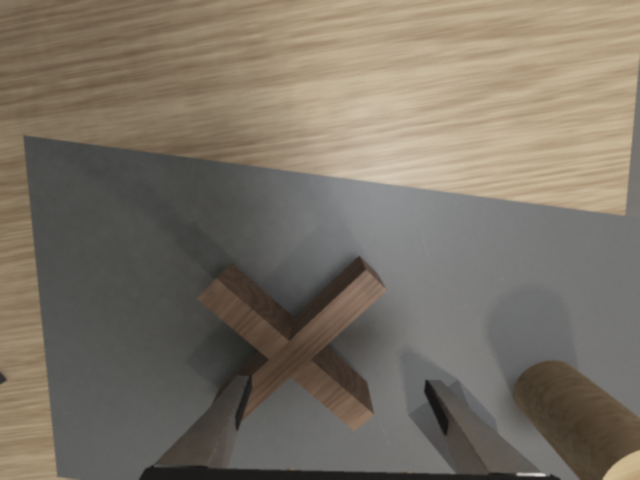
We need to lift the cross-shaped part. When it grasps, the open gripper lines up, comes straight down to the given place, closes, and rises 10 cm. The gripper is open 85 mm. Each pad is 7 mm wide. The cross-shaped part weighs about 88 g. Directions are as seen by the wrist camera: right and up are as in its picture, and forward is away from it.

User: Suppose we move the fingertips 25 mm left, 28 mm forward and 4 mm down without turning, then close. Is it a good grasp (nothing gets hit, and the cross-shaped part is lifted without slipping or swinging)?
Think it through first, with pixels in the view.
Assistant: Open fingertips: (221, 364) and (364, 367)
Their height above the table: 39 mm
Way in: clear.
Between the pads: nothing. They close 9 mm short of it.
Answer: No

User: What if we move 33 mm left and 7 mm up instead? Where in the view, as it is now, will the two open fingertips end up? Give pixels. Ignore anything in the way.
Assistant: (185, 368) and (357, 372)
